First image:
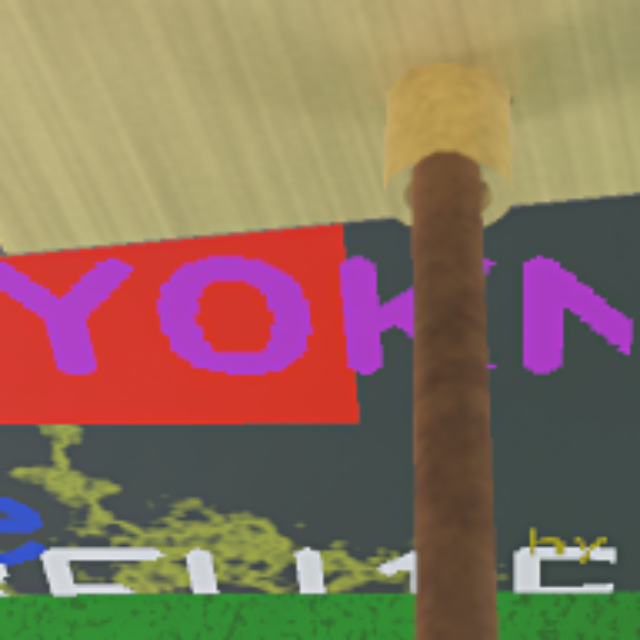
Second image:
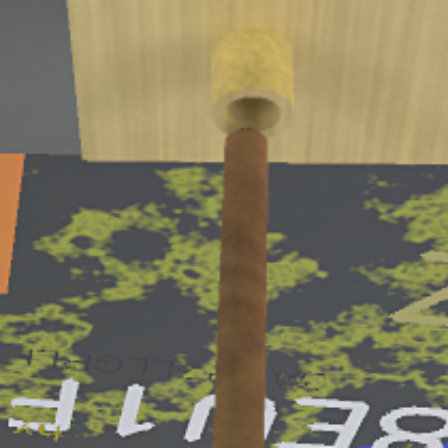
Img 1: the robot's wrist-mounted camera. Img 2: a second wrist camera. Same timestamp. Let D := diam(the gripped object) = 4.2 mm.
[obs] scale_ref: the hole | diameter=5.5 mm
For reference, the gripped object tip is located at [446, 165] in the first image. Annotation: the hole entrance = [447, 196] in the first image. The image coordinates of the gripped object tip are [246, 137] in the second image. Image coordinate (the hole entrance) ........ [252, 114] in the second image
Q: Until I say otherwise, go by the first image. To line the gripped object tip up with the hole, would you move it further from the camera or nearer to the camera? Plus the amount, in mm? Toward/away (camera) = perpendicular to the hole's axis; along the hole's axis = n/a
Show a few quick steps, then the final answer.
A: The first image: tip at [446, 165], hole at [447, 196]
The second image: tip at [246, 137], hole at [252, 114]
Let g be the gap along the axis, d the offset away from the first image's camera, and s the offset to the right in the first image
s ≈ -0.1 mm
In the first image it looks -1.9 mm out along the axis: 0.82 g + 0.57 d = -1.9
In the second image it looks 2.2 mm out along the axis: 0.81 g - 0.57 d - 0.12 s = 2.2
Solving: g = 0.2 mm, d = -3.6 mm
Answer: 3.6 mm further

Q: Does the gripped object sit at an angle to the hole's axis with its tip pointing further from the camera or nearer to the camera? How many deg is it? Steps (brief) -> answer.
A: If it were straight, the gripped object would be seen about 54° from end-on
It's seen about 54° from end-on
Its back end leans 54 - 54 = 0°
Answer: 0°

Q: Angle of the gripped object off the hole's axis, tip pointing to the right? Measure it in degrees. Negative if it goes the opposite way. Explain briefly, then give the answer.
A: Tip at [446, 165]
20 mm back along its center line: [453, 468]
If it were straight, that would be at [443, 470]
The difference has a component of 10.1 px to the right
At about 18.44 px/mm, that's 10.1 / 18.44 = 0.5 mm
Its back end leans asin(0.5 / 20) = 1° that way, so its tip points to the left
Answer: -1
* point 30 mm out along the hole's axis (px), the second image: [256, 428]
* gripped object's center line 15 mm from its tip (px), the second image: [242, 279]
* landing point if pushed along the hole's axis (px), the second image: [246, 135]
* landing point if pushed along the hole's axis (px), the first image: [446, 162]

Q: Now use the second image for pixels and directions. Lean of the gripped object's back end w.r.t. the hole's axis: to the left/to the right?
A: left

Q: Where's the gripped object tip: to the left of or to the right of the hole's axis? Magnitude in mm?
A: 0.6 mm left
